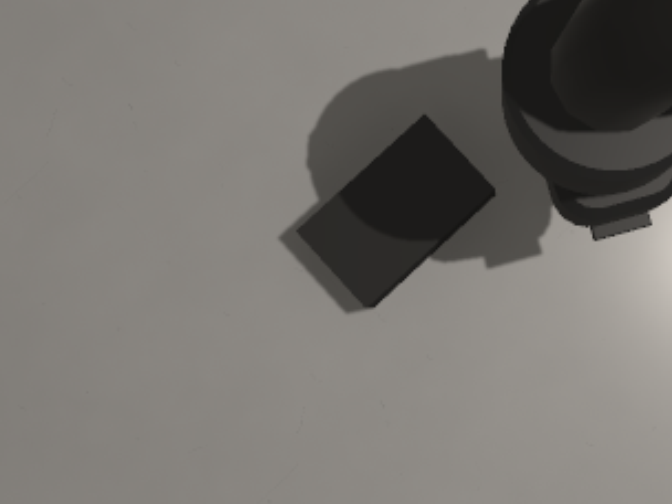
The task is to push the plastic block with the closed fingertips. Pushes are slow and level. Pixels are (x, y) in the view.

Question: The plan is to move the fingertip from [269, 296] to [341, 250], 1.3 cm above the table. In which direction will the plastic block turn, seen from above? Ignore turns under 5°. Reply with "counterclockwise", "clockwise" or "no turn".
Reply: no turn
